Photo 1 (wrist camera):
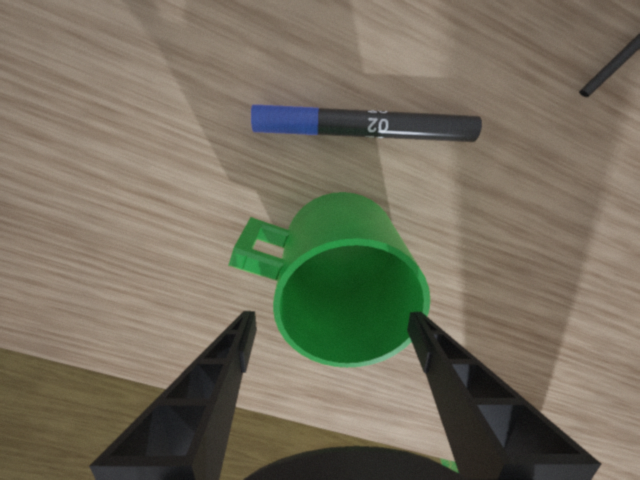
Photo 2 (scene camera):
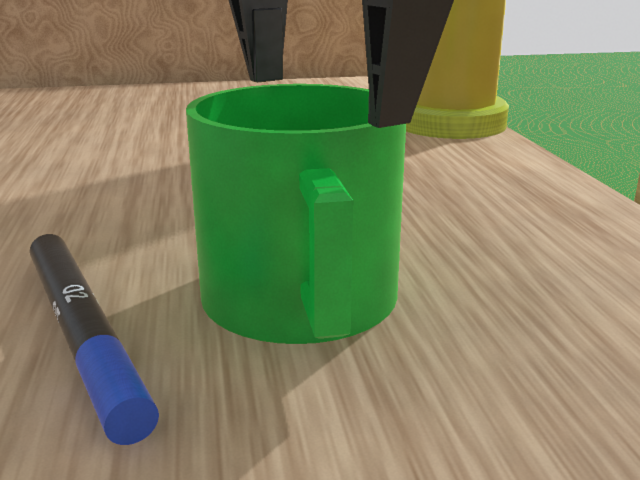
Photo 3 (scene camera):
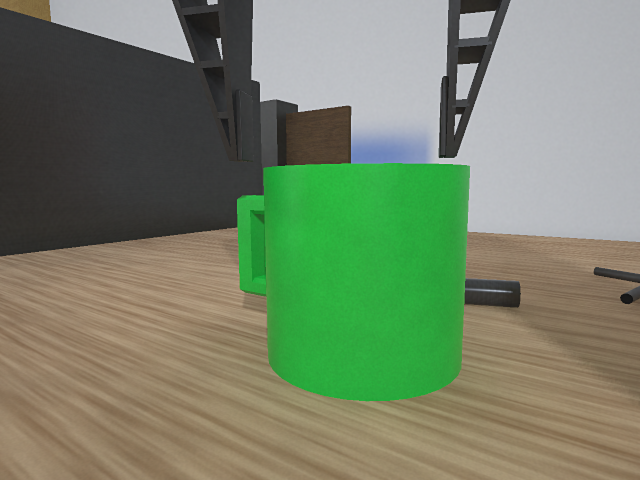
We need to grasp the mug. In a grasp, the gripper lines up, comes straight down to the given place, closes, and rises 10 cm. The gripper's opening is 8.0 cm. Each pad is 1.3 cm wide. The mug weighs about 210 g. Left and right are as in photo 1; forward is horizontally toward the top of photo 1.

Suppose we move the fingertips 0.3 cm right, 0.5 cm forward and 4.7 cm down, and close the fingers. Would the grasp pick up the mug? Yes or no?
No

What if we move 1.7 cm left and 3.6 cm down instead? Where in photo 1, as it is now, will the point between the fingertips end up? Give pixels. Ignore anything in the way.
[303, 283]

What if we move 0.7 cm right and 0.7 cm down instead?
[344, 312]
